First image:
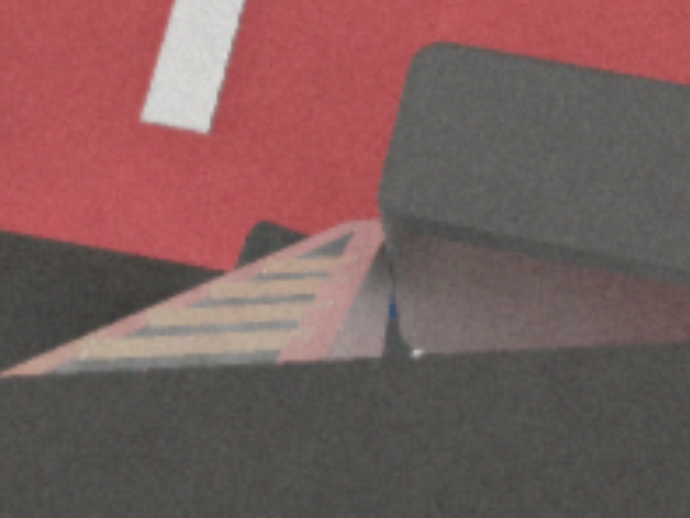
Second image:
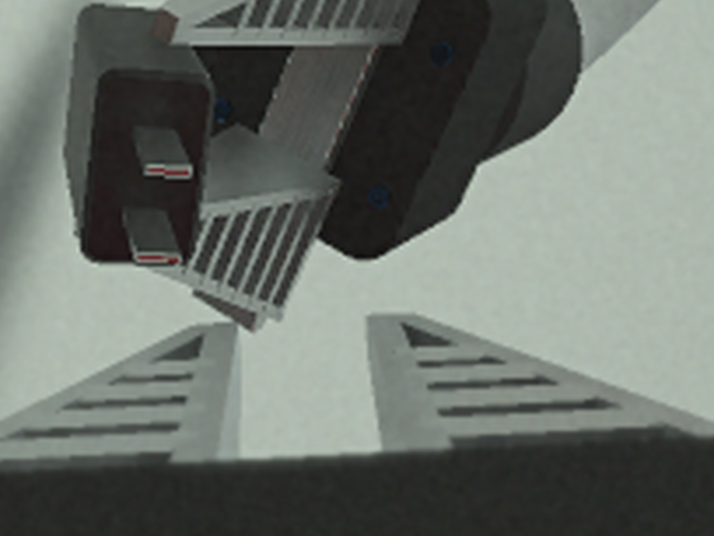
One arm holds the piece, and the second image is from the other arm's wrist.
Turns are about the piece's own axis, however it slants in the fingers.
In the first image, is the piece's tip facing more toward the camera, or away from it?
Away
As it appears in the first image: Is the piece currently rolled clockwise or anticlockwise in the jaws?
Clockwise
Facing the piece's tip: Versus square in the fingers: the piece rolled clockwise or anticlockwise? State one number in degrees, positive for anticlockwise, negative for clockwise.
+13
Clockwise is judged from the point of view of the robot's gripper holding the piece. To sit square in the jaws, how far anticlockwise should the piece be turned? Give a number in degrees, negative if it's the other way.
+13
